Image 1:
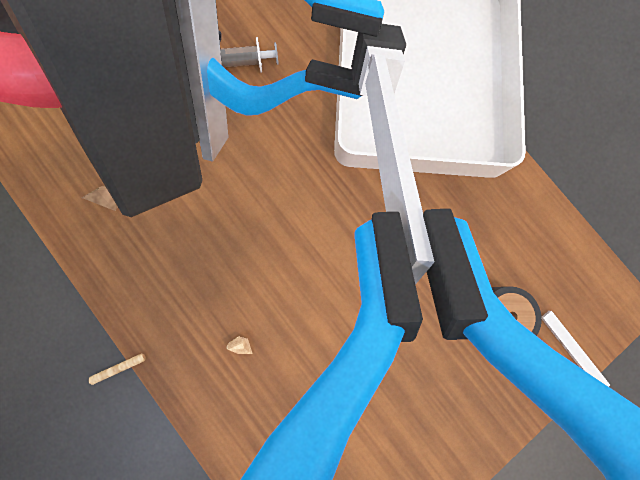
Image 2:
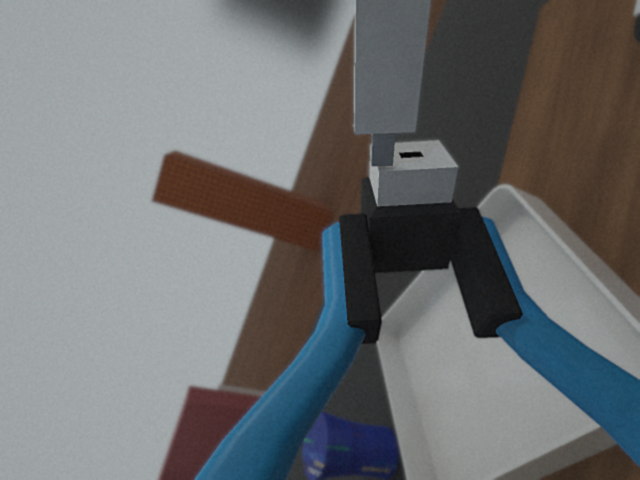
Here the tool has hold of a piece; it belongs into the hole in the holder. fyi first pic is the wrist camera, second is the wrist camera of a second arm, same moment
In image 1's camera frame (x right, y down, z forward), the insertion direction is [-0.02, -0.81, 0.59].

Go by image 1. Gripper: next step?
Turn the piece 3 deg counterclockwise, as seen from its back end. Shift the piece 1.6 mm right and 7.8 mm to the far side. Then push it straight in.

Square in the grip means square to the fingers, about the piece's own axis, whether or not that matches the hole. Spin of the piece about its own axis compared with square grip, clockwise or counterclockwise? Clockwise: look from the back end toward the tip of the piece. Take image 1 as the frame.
clockwise

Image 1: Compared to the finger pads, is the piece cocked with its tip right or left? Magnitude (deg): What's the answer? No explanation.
1 deg right
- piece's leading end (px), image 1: (372, 59)
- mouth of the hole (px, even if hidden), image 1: (381, 78)
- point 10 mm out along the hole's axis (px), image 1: (385, 94)
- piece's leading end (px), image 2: (381, 163)
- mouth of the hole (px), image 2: (411, 154)
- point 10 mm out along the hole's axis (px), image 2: (416, 99)
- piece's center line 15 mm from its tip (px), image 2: (387, 70)
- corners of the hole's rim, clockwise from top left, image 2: (398, 152), (420, 151), (424, 156), (401, 158)
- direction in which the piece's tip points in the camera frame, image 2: [0.05, 0.79, 0.61]
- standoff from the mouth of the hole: 0.9 mm
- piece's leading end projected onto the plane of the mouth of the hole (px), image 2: (381, 168)
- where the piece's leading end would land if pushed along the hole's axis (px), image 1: (372, 58)

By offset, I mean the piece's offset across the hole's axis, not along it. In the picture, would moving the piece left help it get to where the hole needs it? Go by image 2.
No
